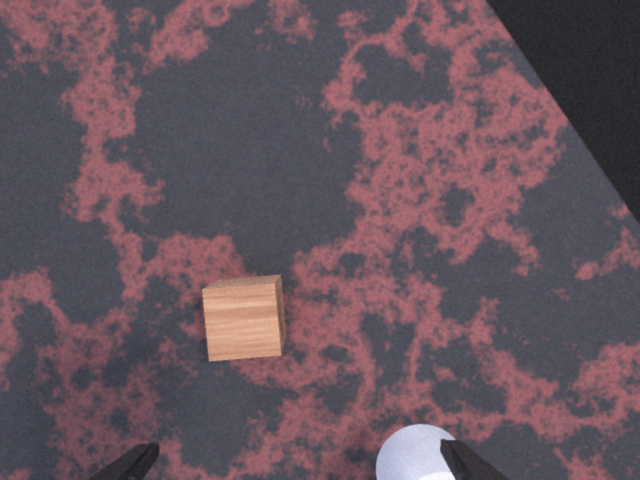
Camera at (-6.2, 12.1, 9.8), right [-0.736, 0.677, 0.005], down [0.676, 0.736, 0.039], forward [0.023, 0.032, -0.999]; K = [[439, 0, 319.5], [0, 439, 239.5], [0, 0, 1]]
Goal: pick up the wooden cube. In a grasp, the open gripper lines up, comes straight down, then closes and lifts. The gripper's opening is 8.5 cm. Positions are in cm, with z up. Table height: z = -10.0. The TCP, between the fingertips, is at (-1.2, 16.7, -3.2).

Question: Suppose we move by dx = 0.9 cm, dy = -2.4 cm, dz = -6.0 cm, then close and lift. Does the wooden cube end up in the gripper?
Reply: No.

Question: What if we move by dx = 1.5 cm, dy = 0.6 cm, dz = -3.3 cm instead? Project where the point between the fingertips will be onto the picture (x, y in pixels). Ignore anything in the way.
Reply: (285, 438)
